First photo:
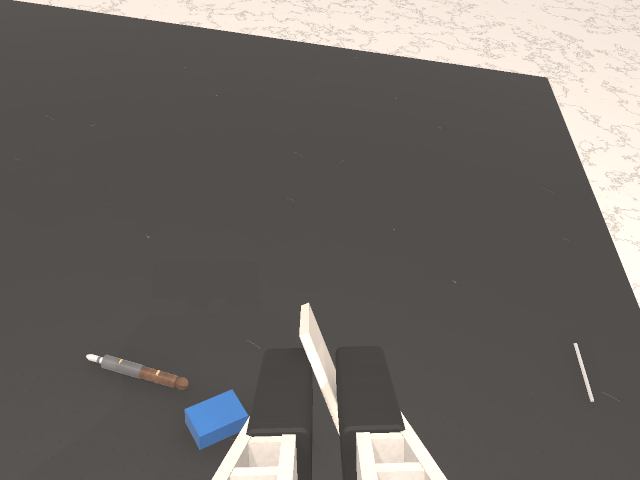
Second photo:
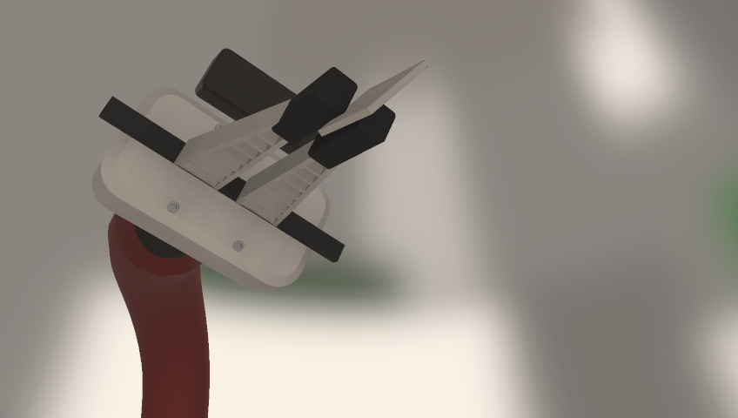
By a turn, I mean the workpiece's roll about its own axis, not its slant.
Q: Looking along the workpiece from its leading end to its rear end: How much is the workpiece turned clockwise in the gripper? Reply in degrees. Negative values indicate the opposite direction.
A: 19.7
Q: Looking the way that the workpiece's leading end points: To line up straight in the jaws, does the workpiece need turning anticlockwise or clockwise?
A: Clockwise
